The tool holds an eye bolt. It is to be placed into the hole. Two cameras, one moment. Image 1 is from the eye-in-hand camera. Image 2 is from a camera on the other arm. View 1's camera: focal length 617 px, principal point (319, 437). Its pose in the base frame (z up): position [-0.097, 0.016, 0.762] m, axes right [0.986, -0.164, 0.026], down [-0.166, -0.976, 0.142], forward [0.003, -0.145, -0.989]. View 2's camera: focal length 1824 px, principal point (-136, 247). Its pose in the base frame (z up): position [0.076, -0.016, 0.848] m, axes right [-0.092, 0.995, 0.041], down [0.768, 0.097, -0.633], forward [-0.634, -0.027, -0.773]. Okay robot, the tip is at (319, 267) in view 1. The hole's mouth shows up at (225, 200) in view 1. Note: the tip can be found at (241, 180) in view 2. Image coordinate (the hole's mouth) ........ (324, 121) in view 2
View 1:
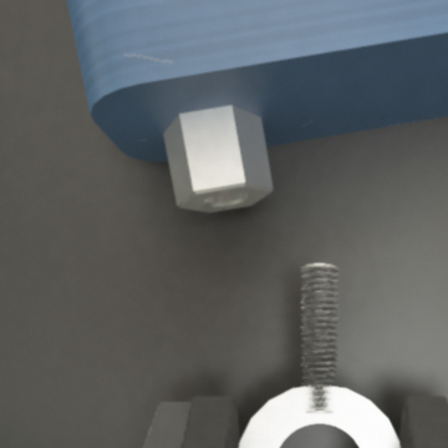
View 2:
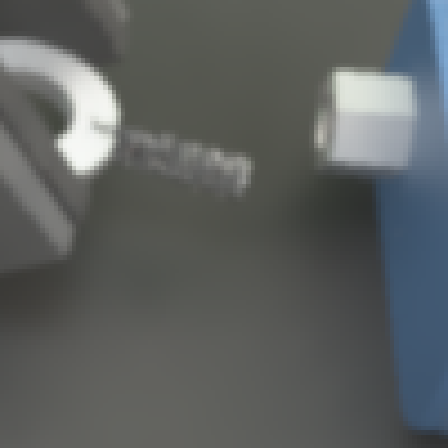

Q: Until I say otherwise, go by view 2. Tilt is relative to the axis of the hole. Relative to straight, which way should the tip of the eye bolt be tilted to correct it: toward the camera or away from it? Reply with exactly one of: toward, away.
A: away
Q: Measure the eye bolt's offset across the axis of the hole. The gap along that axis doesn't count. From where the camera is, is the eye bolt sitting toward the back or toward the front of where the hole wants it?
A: front
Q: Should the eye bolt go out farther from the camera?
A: Yes
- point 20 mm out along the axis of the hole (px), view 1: (249, 332)
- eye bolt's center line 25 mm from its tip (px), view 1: (319, 429)
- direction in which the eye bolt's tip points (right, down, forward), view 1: [0.00, -1.00, -0.04]
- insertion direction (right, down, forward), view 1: [-0.16, -0.98, -0.14]
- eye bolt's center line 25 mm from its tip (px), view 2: (65, 127)
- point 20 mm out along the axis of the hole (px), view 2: (181, 108)
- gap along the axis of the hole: 12.0 mm
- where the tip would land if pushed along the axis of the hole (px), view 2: (330, 188)
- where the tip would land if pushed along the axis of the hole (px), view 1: (306, 186)
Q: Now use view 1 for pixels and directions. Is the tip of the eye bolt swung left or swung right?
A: It's swung right.
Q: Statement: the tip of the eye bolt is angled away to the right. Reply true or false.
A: true
